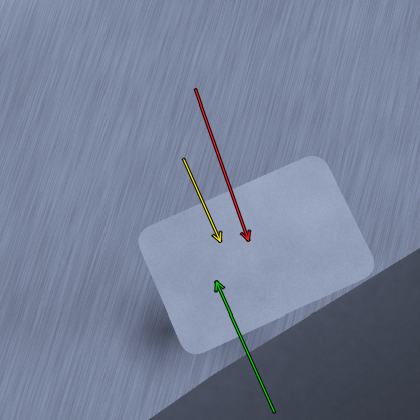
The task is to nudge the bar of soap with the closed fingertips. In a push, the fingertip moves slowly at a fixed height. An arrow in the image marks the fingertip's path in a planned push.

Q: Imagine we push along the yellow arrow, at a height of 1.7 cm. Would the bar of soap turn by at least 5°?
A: Yes
